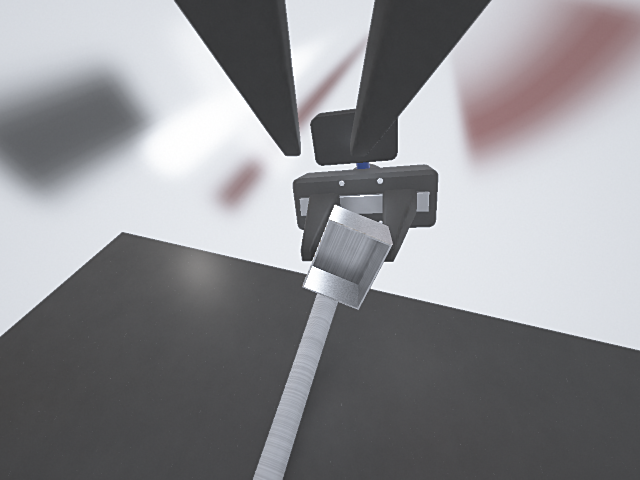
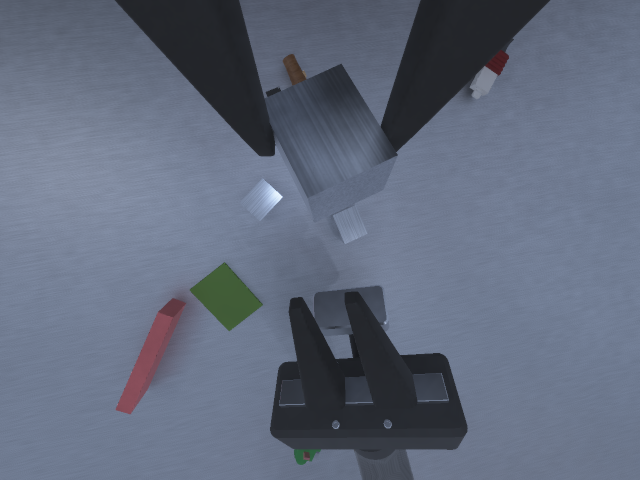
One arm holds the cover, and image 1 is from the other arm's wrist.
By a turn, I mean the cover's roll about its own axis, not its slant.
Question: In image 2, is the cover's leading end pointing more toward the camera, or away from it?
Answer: away

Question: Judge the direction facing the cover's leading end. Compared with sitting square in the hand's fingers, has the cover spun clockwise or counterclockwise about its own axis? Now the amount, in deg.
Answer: clockwise, 26°
